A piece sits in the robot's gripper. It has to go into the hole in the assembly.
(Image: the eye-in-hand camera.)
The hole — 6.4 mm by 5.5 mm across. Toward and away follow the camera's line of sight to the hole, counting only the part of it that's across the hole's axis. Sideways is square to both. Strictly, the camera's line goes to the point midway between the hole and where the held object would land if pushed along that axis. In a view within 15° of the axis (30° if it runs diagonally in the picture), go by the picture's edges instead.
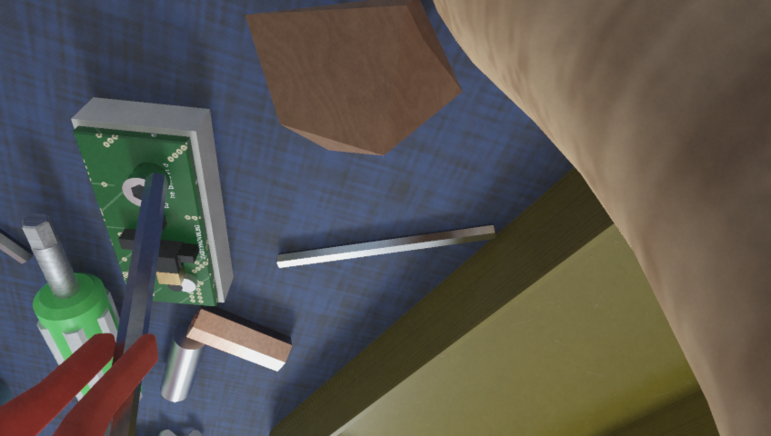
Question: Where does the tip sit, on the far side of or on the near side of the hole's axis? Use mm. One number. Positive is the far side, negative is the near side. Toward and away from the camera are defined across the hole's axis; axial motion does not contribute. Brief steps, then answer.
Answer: Tip at (157, 179), hole at (141, 193)
Gap along the axis ≈ 3.1 mm
Pushed straight in, it lands at (161, 173)
Its miss has a component of 27.1 px to the near side
Scale that way ≈ 2.56 px/mm
Offset = 27.1 / 2.56 = 10.6 mm
Final answer: -10.6
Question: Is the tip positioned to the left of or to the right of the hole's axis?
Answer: right
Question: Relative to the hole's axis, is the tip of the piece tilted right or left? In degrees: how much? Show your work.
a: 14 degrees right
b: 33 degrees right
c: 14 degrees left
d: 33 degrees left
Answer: Tip at (157, 179)
50 mm back along its center line: (132, 335)
If it were straight, that would be at (63, 324)
The difference has a component of 65.5 px right
At about 5.24 px/mm, that's 65.5 / 5.24 = 12.5 mm
Its back end leans asin(12.5 / 50) = 14° that way, so its tip points left
Final answer: c
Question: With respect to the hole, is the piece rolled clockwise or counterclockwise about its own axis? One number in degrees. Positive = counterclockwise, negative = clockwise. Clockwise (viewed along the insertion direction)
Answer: 6
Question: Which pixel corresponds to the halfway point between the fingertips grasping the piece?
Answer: (130, 343)
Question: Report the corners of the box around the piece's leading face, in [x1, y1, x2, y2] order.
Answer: [146, 171, 167, 186]
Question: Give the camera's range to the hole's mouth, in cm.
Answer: 16.3 cm
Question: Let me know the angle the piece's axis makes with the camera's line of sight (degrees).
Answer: 42
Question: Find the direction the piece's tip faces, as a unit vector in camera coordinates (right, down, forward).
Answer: [-0.20, -0.71, 0.67]
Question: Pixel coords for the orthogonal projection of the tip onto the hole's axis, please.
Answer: (137, 199)
